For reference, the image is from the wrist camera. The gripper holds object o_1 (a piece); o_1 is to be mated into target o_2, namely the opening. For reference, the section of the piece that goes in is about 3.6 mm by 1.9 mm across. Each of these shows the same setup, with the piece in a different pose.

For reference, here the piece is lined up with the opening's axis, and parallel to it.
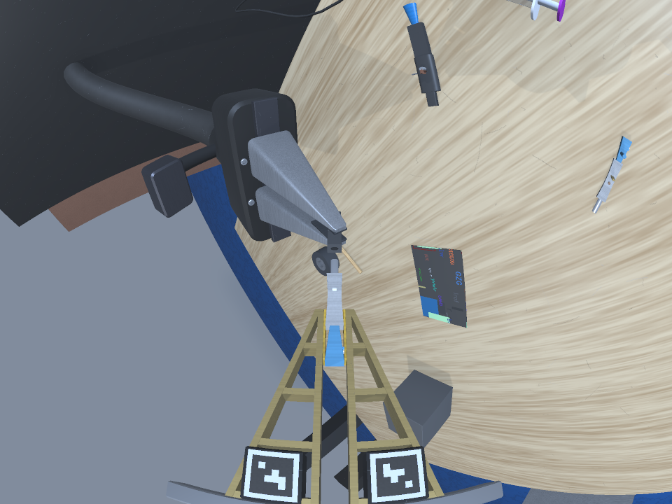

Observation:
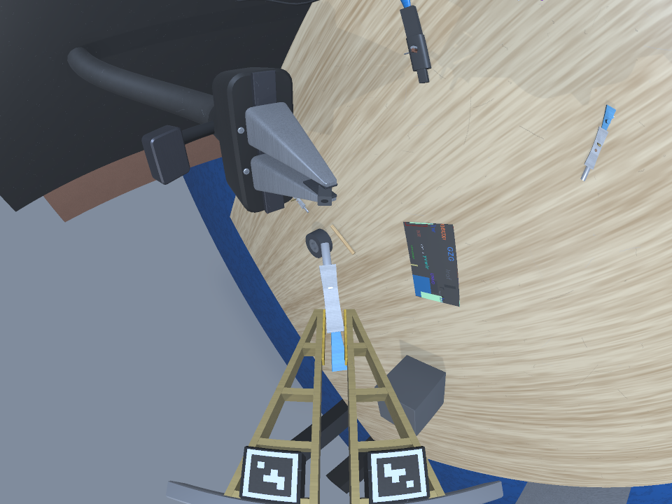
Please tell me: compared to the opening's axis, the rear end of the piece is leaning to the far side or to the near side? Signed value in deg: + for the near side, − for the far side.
-29

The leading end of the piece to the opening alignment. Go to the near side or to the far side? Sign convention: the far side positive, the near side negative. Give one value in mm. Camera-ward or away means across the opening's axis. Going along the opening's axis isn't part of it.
-2.8

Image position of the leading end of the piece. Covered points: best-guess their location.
[324, 243]

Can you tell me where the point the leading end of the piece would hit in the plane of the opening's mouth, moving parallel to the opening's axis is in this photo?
[326, 206]

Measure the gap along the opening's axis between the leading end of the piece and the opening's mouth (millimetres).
30.0 mm

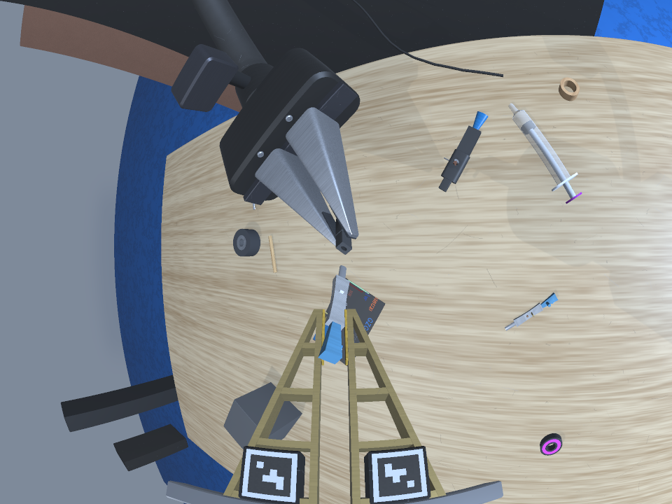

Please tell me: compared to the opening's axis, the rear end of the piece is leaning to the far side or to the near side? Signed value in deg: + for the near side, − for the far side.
5

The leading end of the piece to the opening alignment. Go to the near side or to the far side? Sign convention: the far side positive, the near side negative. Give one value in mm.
0.7

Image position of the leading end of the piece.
[343, 267]

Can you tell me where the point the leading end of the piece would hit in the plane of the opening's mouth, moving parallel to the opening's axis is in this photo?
[342, 247]

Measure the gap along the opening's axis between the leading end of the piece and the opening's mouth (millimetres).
16.0 mm

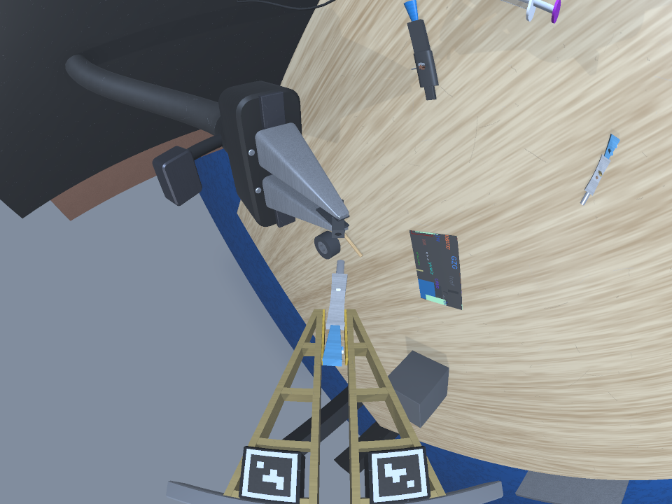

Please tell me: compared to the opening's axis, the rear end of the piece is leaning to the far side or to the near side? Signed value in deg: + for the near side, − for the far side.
5

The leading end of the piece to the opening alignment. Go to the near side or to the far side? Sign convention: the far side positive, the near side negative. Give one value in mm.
3.8

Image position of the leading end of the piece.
[340, 261]

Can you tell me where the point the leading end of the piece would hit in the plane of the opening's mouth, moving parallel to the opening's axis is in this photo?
[340, 228]

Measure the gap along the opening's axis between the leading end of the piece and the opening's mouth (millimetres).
23.7 mm

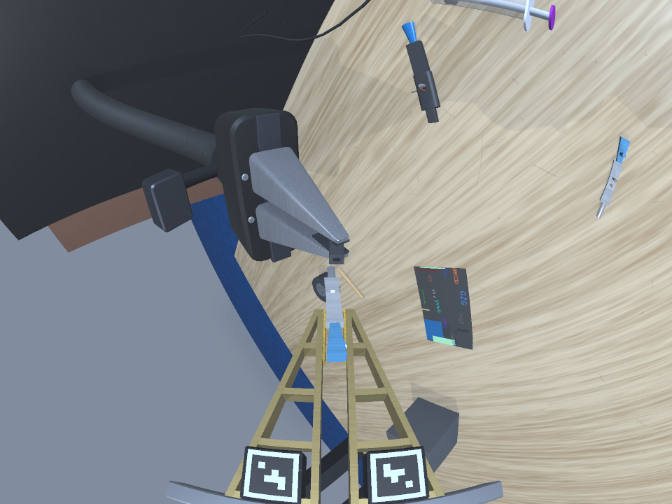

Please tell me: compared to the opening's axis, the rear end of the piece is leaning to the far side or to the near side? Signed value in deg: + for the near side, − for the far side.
2

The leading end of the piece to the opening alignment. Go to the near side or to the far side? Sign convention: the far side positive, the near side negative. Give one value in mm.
-4.6

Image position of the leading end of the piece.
[331, 267]

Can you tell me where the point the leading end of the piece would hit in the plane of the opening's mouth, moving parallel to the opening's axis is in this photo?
[331, 267]

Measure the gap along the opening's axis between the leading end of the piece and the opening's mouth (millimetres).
0.2 mm

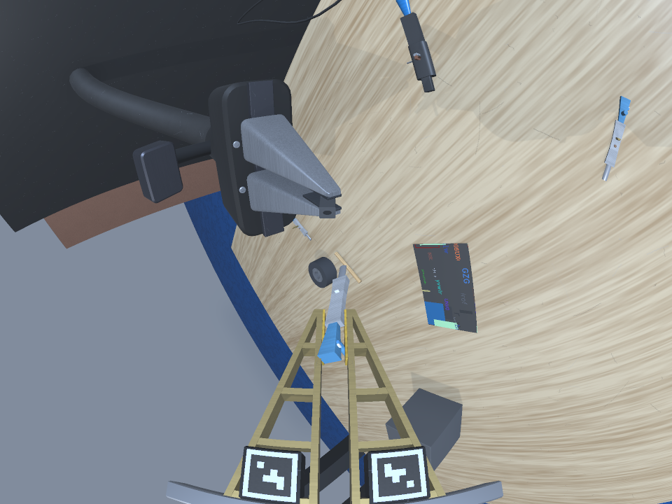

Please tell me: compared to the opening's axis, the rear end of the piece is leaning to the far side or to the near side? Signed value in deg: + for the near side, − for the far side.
1

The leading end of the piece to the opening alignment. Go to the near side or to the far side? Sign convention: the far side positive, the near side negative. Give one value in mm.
-27.6

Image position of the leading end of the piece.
[343, 266]

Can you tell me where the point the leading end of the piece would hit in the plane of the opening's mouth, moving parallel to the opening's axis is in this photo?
[343, 263]

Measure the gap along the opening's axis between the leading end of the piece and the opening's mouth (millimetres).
2.9 mm

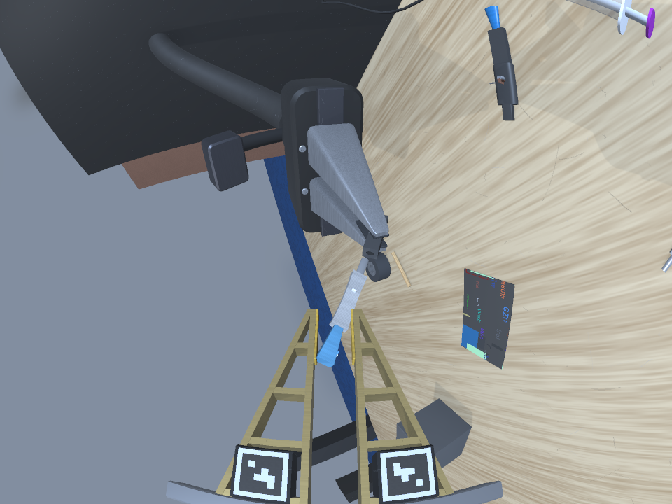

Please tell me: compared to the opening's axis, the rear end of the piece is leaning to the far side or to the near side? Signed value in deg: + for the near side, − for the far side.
-6

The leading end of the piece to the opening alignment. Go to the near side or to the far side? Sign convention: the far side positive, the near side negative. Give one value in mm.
-4.1

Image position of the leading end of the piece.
[365, 259]

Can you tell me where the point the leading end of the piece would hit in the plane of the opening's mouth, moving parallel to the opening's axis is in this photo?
[365, 258]

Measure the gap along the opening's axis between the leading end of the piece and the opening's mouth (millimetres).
0.2 mm

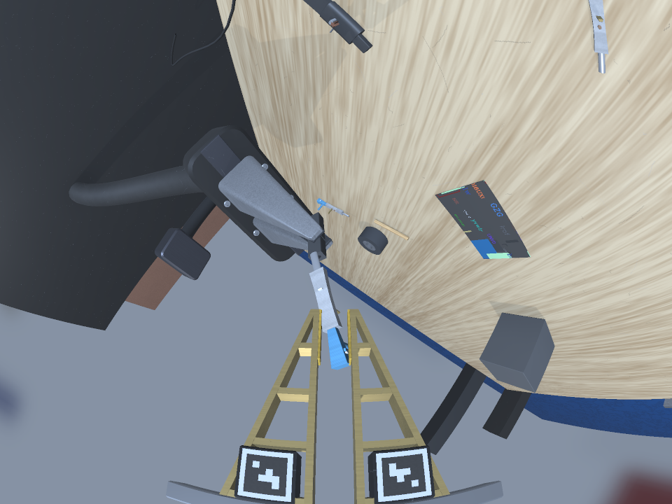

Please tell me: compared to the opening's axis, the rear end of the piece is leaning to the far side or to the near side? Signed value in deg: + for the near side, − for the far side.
-8

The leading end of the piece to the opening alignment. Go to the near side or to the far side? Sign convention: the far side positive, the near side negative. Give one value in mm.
3.7

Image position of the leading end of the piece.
[313, 253]

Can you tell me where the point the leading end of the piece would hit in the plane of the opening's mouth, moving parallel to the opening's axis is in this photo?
[313, 252]

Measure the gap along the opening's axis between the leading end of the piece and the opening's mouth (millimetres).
0.9 mm
